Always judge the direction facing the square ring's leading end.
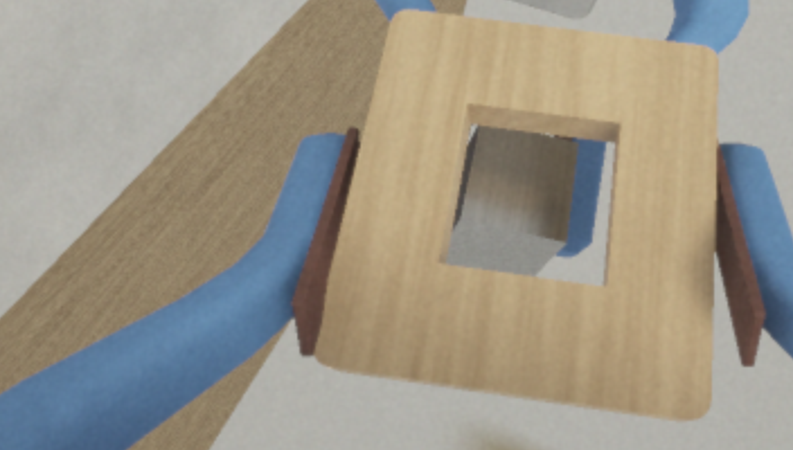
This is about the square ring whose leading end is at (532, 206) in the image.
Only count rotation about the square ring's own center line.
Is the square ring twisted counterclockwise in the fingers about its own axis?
yes
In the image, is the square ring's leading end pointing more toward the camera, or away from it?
away
